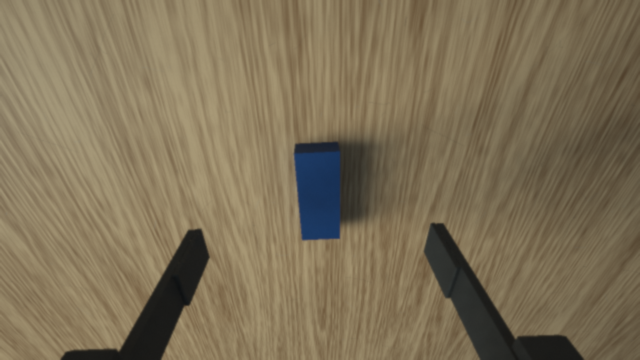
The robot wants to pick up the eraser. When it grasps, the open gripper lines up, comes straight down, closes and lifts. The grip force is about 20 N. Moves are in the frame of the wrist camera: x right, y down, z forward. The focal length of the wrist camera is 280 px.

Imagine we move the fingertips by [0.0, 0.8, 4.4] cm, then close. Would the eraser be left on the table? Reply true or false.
false

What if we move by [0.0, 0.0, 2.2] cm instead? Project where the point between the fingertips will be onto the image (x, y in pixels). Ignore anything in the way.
[317, 231]

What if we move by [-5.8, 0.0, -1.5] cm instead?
[175, 247]
